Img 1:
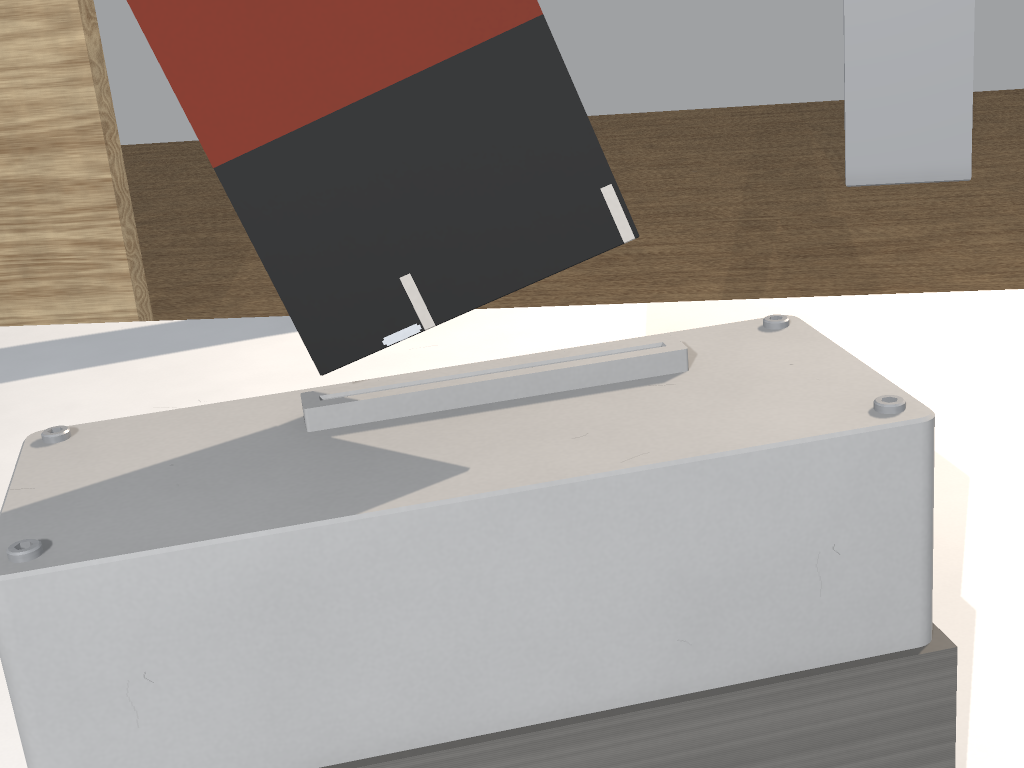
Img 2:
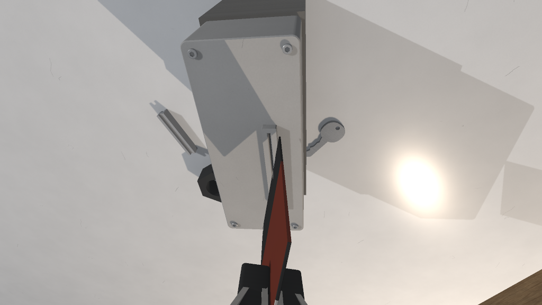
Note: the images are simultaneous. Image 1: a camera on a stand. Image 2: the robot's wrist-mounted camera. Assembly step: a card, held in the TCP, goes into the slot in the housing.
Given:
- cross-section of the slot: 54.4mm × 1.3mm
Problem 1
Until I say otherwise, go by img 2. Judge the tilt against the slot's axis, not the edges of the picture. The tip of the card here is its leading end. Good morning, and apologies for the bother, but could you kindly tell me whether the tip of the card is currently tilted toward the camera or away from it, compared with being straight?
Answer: Away

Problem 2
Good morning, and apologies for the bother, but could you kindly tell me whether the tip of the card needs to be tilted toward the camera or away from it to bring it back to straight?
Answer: Toward

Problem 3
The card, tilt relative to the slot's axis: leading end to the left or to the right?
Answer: left

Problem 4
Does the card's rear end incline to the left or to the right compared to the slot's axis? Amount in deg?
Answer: right, 3.3°

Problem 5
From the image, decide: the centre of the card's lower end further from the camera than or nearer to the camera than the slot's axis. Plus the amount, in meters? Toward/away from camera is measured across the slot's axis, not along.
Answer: nearer, 0.0018 m

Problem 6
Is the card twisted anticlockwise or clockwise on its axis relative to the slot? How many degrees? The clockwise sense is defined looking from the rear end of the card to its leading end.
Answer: clockwise, 12.8°
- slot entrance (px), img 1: [495, 370]
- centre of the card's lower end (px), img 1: [477, 307]
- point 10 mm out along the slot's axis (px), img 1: [489, 309]
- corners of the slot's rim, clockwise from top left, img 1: [328, 395], [654, 344], [657, 346], [329, 398]
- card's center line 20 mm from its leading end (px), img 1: [421, 189]
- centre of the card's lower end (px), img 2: [271, 184]
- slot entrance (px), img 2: [273, 173]
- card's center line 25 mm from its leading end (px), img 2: [271, 208]
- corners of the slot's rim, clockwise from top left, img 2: [267, 135], [270, 135], [277, 205], [275, 205]
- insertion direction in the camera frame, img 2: [0.10, -0.61, 0.79]
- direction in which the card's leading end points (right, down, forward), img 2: [0.00, -0.32, 0.95]
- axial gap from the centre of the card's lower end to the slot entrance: 0.0106 m
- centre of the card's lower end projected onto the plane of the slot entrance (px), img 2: [273, 171]
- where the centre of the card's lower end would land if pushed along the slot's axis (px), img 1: [484, 371]

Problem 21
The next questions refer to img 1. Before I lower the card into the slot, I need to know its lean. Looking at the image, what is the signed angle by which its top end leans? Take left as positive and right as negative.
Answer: 19.1°
